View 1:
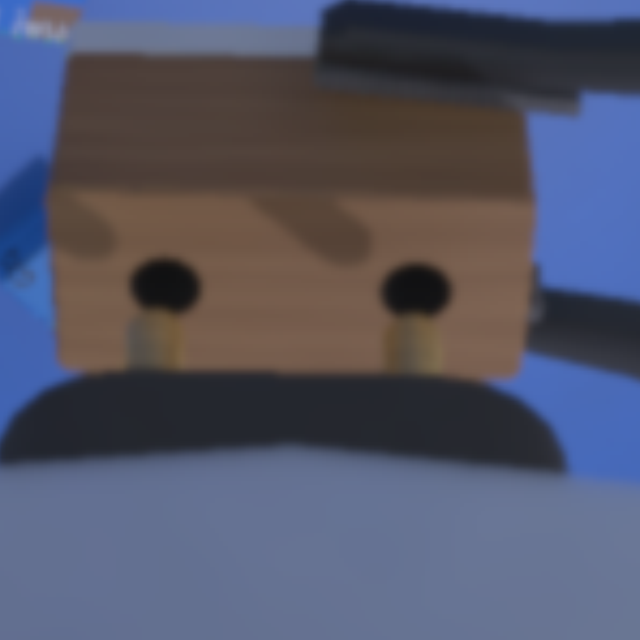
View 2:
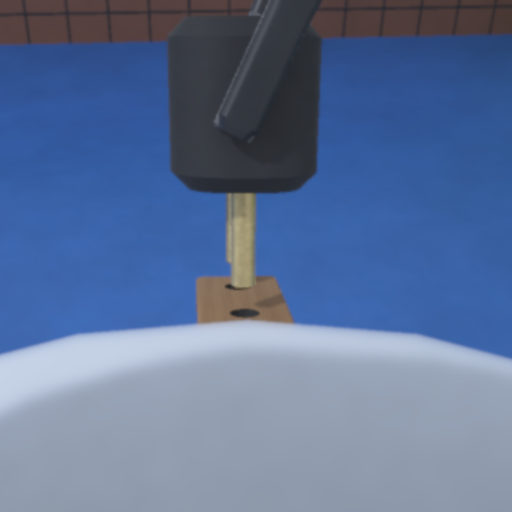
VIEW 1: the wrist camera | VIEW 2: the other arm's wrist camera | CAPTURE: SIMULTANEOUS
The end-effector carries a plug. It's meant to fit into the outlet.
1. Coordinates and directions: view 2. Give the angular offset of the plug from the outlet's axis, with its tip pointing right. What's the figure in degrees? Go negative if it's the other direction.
-0.2
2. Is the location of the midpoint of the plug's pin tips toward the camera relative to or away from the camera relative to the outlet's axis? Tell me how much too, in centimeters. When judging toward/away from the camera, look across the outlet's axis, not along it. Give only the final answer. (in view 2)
0.05 cm away
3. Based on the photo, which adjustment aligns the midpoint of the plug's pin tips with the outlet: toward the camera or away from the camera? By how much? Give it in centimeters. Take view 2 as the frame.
0.05 cm toward
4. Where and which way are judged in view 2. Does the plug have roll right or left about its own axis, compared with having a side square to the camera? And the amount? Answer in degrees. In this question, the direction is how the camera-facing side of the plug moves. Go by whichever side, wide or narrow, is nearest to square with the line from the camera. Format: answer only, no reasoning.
3.8° right
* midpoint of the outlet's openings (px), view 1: (291, 289)
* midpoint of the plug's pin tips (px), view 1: (283, 332)
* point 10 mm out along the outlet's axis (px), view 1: (290, 371)
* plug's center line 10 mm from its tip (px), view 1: (282, 417)
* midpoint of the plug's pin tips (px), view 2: (239, 274)
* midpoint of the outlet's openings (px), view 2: (241, 299)
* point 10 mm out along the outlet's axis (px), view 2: (241, 248)
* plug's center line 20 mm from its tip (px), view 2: (240, 168)
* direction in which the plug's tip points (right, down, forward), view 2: [-0.01, 0.93, 0.36]
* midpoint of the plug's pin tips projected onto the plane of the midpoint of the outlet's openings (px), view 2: (239, 298)
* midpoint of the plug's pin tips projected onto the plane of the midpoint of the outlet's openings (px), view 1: (284, 292)
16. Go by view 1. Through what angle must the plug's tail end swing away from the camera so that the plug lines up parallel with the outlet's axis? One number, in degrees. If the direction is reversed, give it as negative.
0.2
